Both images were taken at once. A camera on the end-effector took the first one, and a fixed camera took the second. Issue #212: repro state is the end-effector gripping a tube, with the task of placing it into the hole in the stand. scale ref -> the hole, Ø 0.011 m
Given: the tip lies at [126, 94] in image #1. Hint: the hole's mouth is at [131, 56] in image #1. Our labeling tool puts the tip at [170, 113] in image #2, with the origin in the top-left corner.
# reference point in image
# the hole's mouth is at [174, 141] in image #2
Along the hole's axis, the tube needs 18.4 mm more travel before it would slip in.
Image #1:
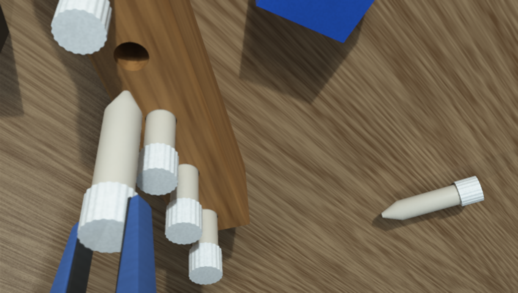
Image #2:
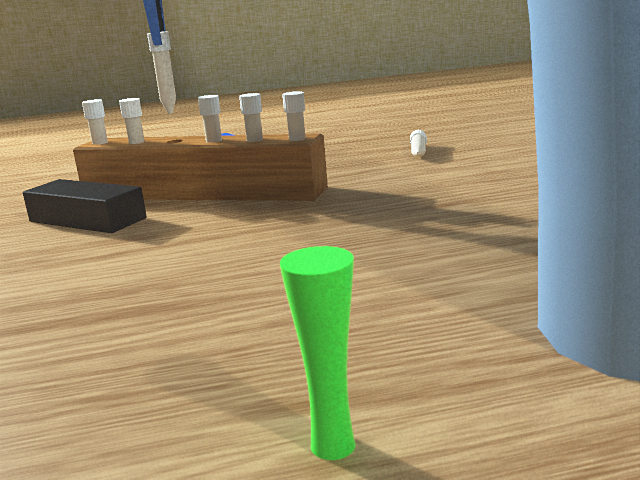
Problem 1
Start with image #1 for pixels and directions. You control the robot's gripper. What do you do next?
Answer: It's lined up and straight, so guide it straight in.
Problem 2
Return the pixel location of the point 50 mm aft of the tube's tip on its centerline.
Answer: [107, 234]
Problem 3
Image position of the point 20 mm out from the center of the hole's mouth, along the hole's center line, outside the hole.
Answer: [125, 97]
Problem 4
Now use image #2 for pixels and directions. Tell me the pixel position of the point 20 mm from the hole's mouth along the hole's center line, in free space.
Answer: [169, 111]
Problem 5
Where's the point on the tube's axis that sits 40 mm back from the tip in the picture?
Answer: [160, 49]
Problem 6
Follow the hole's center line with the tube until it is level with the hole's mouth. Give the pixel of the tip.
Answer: [174, 141]
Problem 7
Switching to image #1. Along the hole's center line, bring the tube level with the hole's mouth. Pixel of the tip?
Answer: [131, 56]
